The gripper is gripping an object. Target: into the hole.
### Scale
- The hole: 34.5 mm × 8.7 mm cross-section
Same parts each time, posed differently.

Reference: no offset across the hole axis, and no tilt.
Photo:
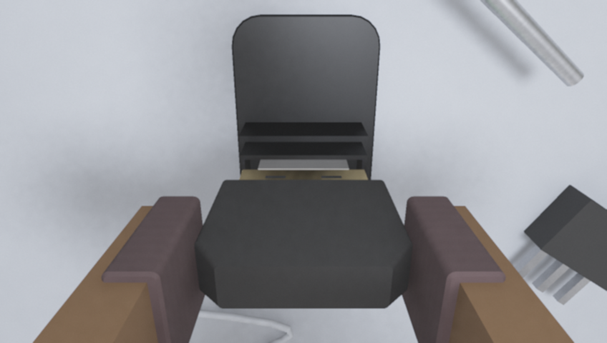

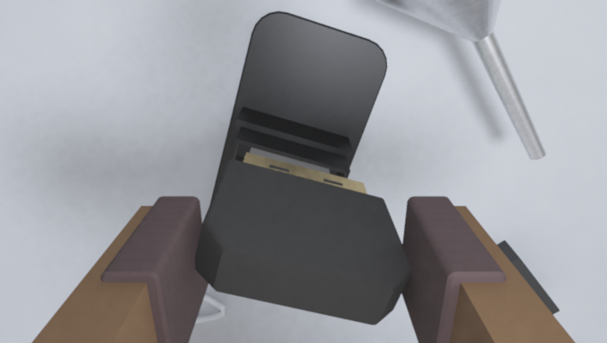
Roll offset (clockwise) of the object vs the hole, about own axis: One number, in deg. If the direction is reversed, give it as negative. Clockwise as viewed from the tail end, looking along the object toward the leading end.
-1

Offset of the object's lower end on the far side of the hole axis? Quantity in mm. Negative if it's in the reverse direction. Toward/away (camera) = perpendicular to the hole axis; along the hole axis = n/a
-3.6

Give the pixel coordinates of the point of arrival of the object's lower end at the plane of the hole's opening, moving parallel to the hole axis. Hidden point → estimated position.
(301, 160)

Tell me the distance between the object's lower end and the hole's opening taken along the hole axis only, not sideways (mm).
14.0
